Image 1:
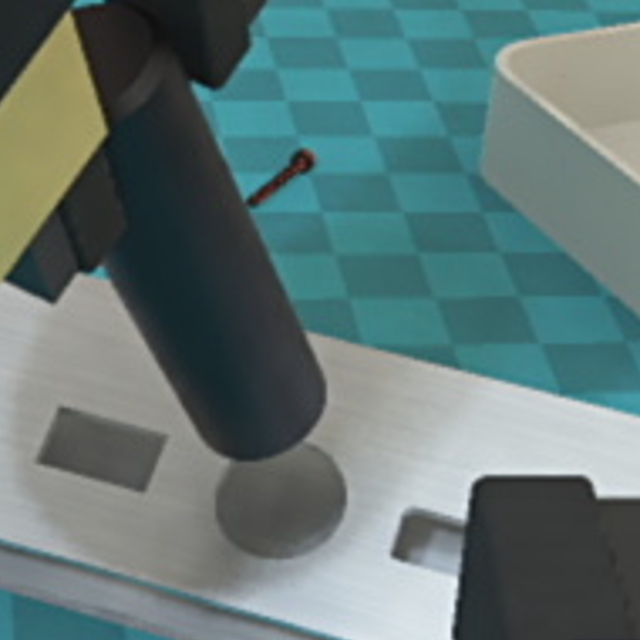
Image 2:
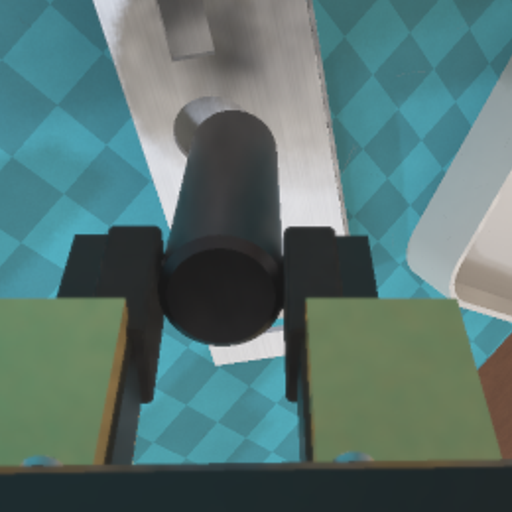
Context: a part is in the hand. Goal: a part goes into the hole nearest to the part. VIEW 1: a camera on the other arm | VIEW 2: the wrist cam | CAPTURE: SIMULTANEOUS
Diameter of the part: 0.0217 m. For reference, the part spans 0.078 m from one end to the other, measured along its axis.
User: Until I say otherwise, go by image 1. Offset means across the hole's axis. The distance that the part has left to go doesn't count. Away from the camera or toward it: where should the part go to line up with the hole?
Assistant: Toward it
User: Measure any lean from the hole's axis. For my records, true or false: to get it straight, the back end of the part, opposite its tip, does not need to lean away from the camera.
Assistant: True
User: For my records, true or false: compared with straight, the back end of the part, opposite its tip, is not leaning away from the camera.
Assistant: False
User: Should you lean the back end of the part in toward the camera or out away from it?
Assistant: toward
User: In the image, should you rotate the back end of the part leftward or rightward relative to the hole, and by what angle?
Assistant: Rightward, 8.6°
